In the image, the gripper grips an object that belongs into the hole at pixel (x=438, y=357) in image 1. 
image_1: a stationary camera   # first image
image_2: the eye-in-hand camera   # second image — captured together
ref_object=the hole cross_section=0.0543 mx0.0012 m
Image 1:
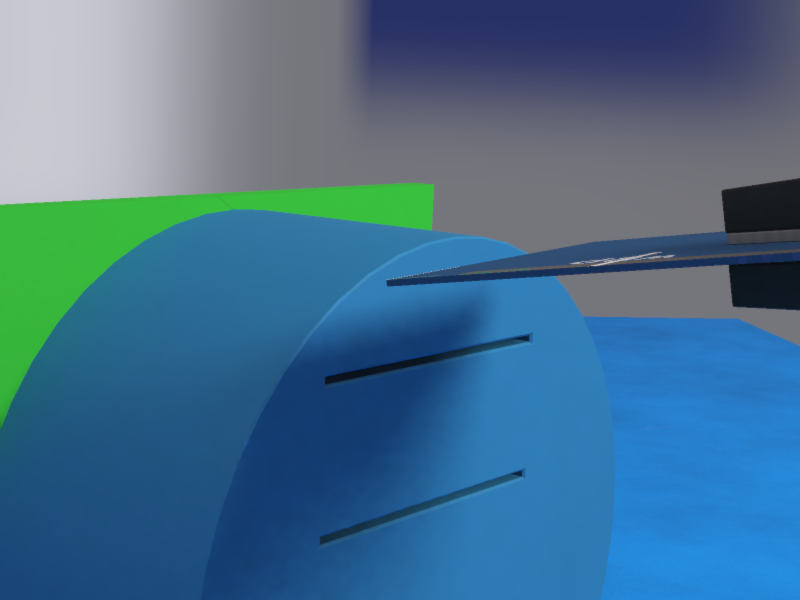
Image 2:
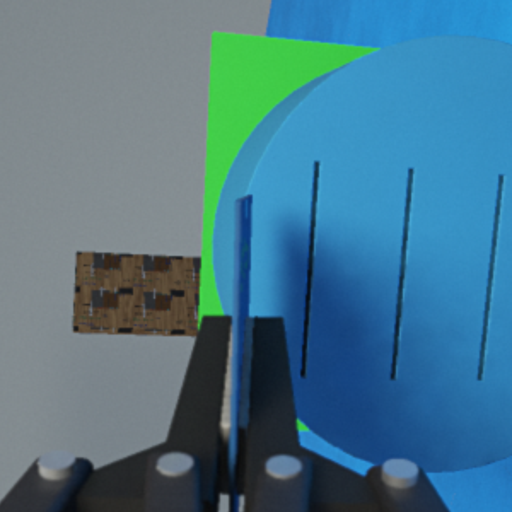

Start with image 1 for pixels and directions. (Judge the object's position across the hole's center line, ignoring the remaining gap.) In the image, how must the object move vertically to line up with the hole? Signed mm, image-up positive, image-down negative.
-16.1 mm

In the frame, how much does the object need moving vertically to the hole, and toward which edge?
16.1 mm, toward the bottom edge

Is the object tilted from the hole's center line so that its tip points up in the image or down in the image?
down

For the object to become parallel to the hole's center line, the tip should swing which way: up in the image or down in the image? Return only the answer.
up

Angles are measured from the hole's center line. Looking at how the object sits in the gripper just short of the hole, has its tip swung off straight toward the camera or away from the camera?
Its tip has swung 2° away from the camera.

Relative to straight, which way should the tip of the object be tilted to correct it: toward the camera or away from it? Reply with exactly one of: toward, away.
toward

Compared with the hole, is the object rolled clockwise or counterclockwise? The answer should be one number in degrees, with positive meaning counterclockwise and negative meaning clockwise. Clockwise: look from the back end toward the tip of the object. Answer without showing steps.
2

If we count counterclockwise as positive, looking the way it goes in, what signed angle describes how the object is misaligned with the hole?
2°

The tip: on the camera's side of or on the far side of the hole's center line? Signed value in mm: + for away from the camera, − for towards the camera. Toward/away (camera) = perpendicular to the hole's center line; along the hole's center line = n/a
-11.8

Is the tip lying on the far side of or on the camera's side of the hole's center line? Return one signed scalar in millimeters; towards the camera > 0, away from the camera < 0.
11.8
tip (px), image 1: (499, 262)
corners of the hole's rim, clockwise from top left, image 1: (332, 376), (528, 335), (527, 342), (331, 384)
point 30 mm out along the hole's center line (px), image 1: (599, 388)
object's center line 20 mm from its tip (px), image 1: (617, 253)
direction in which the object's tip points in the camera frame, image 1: [-0.78, 0.04, 0.62]
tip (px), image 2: (247, 312)
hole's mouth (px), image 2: (310, 272)
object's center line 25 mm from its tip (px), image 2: (244, 329)
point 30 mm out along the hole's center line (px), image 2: (339, 286)
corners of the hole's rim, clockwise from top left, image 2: (315, 166), (319, 167), (305, 372), (300, 372)
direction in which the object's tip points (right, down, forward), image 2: [-0.02, -0.19, 0.98]
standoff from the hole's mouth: 16.7 mm
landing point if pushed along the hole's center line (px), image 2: (237, 302)
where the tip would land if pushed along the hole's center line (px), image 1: (410, 250)
